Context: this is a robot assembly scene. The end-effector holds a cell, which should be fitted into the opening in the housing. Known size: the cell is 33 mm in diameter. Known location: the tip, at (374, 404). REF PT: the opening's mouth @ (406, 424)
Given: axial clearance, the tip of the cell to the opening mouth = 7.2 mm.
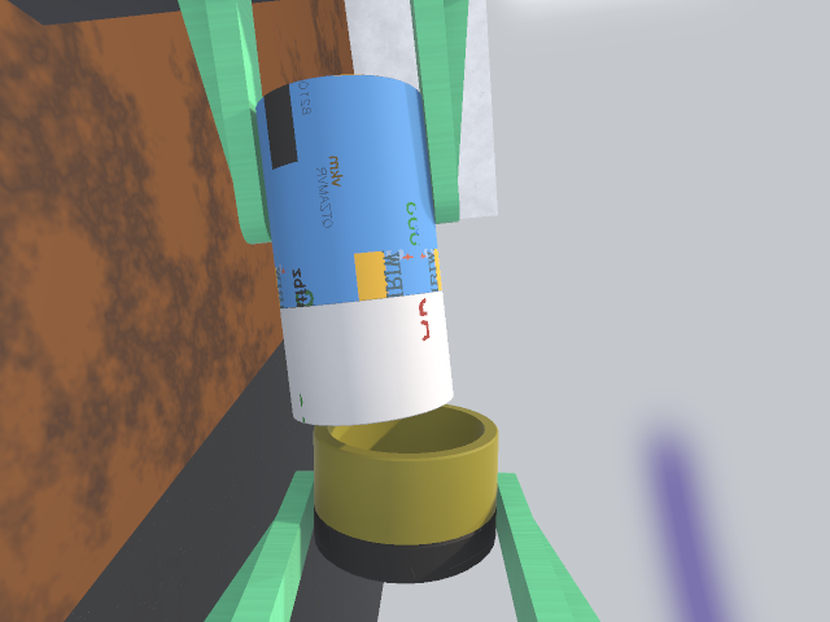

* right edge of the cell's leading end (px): (452, 395)
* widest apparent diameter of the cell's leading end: 161 px
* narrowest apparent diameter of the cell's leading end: 35 px
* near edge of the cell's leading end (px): (370, 425)
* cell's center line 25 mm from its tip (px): (360, 284)
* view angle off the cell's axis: 78°
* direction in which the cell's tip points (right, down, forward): [0.11, 0.99, 0.05]
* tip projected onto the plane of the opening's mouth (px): (374, 438)
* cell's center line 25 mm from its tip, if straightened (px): (375, 283)
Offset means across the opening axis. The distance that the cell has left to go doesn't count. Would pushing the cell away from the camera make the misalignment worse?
No
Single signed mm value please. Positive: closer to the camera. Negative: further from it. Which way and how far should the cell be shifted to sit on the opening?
-8.9
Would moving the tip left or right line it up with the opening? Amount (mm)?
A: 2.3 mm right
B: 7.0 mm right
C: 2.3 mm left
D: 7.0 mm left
B
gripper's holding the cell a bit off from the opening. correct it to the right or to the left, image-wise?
to the right
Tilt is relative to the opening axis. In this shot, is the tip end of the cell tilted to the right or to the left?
It's tilted to the right.
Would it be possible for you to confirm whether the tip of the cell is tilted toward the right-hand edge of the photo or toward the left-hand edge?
It is tilted toward the right-hand edge.
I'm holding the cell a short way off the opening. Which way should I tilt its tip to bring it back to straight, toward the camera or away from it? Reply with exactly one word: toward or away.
away
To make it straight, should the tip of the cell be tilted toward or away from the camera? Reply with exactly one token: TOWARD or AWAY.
AWAY
